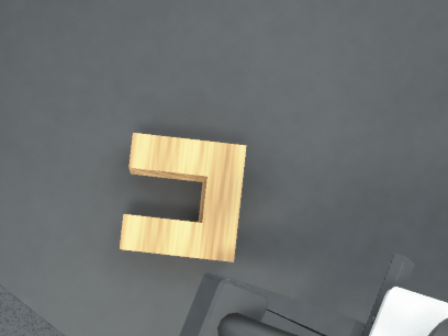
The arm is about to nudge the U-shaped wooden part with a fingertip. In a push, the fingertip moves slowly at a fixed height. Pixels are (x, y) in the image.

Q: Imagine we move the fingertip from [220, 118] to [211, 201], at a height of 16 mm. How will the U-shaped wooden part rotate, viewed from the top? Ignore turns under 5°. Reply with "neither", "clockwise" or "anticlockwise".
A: clockwise
